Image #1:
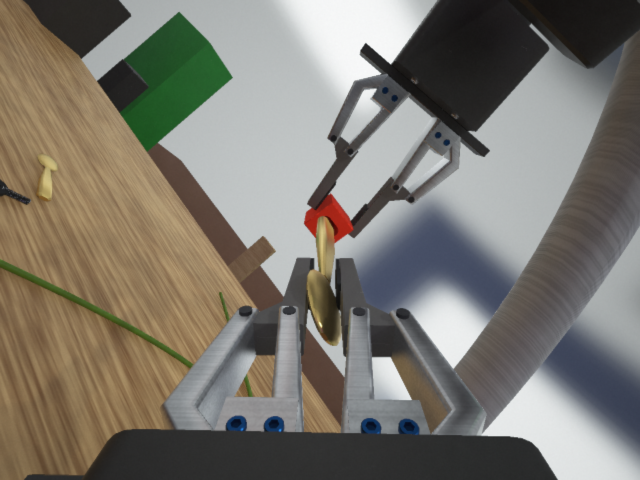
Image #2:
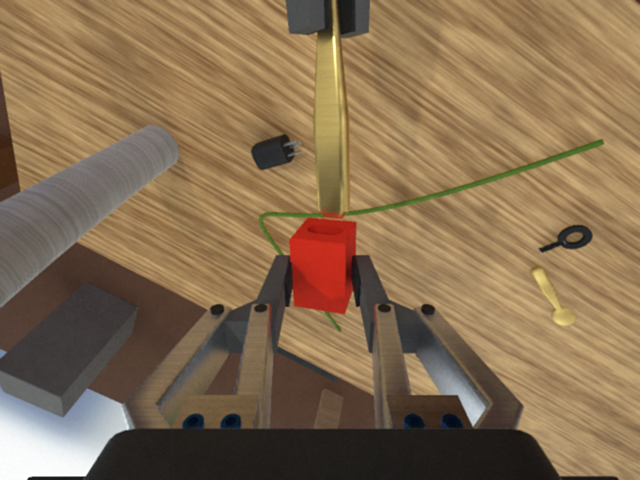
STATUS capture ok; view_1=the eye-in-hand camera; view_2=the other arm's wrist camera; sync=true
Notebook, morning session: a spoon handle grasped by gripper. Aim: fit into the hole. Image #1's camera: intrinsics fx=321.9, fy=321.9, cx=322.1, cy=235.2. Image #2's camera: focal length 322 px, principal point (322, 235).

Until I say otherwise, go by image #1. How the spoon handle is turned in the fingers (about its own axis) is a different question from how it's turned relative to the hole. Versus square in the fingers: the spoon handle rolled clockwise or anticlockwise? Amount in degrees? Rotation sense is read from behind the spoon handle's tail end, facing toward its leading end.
30° anticlockwise

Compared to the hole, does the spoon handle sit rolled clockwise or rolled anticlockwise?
Clockwise

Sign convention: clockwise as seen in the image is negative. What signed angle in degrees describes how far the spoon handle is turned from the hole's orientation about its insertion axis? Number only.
-8

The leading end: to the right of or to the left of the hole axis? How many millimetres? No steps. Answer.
2.3 mm left

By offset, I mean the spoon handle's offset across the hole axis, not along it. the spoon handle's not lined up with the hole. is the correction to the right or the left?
to the right

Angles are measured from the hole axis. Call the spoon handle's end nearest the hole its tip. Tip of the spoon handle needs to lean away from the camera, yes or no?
Yes

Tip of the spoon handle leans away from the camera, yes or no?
No

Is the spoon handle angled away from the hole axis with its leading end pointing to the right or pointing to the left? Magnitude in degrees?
1° right

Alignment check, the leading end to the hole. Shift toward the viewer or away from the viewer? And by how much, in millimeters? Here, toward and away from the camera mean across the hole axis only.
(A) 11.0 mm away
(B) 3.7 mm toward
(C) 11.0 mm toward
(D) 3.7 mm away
D

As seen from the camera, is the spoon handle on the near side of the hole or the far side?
near

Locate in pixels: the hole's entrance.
(328, 226)

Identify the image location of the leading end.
(325, 224)

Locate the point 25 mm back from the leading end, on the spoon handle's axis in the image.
(325, 236)

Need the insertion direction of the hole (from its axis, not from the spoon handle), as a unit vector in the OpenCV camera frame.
[0.00, -0.30, 0.95]

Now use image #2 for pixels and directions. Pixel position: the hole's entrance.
(325, 229)

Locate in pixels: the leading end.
(333, 216)

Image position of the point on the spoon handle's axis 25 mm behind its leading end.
(332, 162)

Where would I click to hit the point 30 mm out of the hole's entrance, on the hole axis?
(323, 167)

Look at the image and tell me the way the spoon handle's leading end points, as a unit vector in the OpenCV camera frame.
[0.04, 0.92, 0.39]

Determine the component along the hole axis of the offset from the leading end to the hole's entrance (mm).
7.2

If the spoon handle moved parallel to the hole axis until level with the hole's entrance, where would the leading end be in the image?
(333, 230)

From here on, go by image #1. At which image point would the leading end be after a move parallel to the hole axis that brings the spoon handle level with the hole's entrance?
(325, 221)
